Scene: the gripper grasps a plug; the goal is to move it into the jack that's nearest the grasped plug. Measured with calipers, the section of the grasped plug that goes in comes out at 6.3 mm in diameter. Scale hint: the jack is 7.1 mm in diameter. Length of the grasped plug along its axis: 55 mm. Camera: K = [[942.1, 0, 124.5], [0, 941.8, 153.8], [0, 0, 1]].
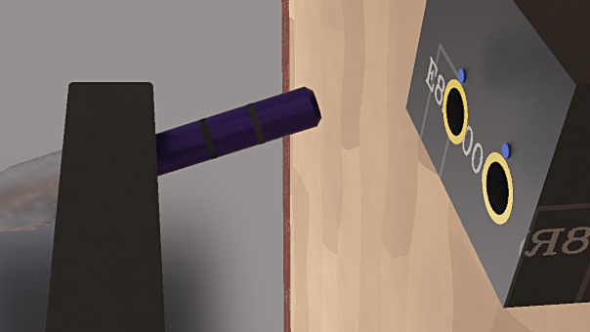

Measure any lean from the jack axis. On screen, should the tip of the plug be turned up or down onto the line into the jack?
down

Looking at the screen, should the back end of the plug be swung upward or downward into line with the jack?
upward

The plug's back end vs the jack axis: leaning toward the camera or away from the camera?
away

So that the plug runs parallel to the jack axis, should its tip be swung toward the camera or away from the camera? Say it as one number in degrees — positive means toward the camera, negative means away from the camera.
-9

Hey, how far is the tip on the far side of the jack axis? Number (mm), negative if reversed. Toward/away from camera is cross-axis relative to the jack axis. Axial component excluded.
4.9
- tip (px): (317, 104)
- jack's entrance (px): (455, 111)
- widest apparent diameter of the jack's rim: 49 px
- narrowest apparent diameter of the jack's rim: 18 px
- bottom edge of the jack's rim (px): (456, 136)
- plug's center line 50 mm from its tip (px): (7, 202)
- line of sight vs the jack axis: 69 degrees
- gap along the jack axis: 19.0 mm
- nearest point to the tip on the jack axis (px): (325, 119)
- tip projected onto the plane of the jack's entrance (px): (442, 96)
